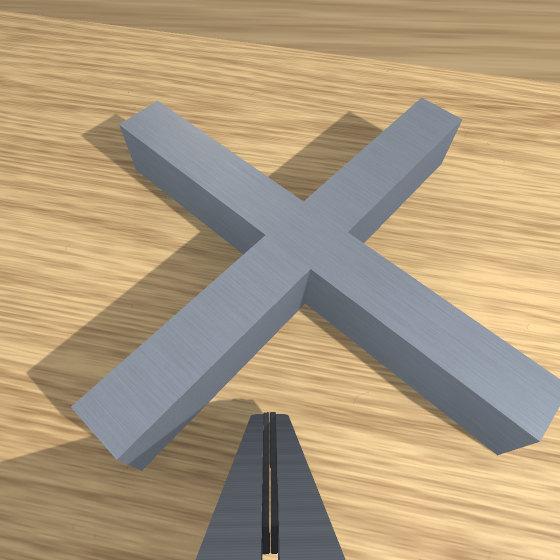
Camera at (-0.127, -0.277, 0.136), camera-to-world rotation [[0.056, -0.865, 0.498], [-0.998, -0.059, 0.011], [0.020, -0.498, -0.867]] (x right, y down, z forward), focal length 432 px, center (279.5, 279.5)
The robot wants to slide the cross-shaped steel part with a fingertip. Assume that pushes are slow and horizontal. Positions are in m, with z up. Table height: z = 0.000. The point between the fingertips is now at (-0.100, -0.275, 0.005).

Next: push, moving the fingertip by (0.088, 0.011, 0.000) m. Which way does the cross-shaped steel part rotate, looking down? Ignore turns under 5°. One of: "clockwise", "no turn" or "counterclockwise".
clockwise

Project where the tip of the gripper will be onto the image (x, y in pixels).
(257, 193)

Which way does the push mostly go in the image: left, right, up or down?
up

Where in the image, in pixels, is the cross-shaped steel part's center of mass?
(304, 253)
